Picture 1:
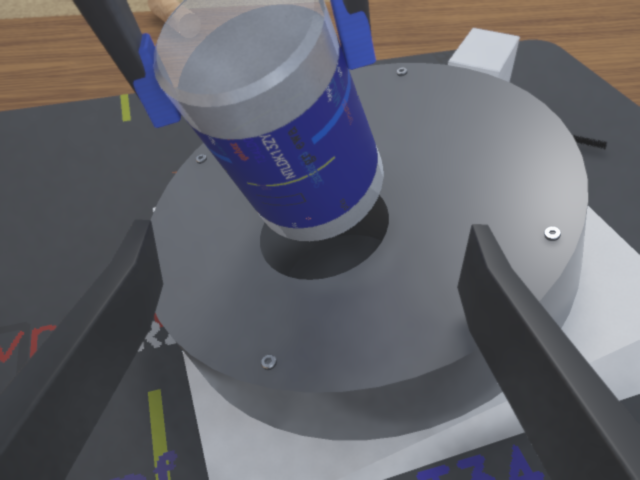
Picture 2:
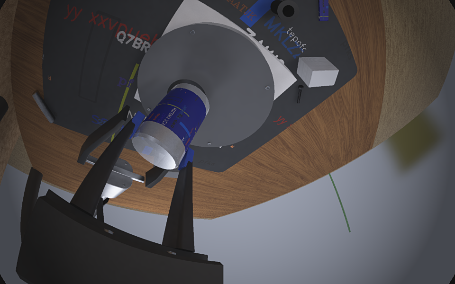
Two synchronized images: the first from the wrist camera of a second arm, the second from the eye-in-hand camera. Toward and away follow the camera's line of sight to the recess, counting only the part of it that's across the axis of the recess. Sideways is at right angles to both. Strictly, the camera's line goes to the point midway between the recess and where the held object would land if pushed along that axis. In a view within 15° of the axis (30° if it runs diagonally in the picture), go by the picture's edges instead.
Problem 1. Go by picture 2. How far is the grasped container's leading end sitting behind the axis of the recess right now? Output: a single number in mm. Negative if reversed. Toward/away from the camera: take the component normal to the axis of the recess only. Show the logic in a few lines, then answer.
Picture 2: leading end at (190, 100), recess at (186, 97)
Picture 1: leading end at (319, 184), recess at (323, 226)
Let g be the gap along the axis, d the offset away from picture 2's camera, and s the offset to the right in picture 2
s ≈ 5.5 mm
In picture 2 it looks 0.9 mm out along the axis: 0.55 g + 0.83 d - 0.02 s = 0.9
In picture 1 it looks 14.1 mm out along the axis: 0.72 g - 0.69 d + 0.14 s = 14.1
Solving: g = 12.0 mm, d = -6.8 mm
So: -6.8
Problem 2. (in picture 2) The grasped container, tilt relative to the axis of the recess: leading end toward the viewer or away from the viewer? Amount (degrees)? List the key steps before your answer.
Leading end at (190, 100)
50 mm back along its center line: (166, 133)
If it were straight, that would be at (176, 131)
The difference has a component of 7.6 px away from the viewer
At about 0.8 px/mm, that's 7.6 / 0.8 = 9.5 mm
Its tail end leans asin(9.5 / 50) = 11° that way, so its leading end points toward the viewer
So: 11° toward
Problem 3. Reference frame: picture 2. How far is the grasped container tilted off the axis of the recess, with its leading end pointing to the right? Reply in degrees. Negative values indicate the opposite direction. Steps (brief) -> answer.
Leading end at (190, 100)
50 mm back along its center line: (166, 133)
If it were straight, that would be at (176, 131)
The difference has a component of 8.2 px to the left
At about 1.14 px/mm, that's 8.2 / 1.14 = 7.2 mm
Its tail end leans asin(7.2 / 50) = 8° that way, so its leading end points to the right
So: +8
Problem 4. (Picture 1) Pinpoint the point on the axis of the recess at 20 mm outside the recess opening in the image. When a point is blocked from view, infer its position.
(307, 186)
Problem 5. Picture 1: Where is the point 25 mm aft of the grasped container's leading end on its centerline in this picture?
(296, 142)
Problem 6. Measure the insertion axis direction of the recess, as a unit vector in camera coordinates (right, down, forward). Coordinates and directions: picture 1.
[0.25, 0.65, 0.72]
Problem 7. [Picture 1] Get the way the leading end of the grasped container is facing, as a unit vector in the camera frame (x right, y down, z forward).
[0.29, 0.45, 0.85]
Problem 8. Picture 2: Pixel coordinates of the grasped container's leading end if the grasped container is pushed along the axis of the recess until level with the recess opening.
(192, 95)
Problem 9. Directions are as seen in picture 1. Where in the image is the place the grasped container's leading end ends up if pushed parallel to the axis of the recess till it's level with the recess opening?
(328, 208)
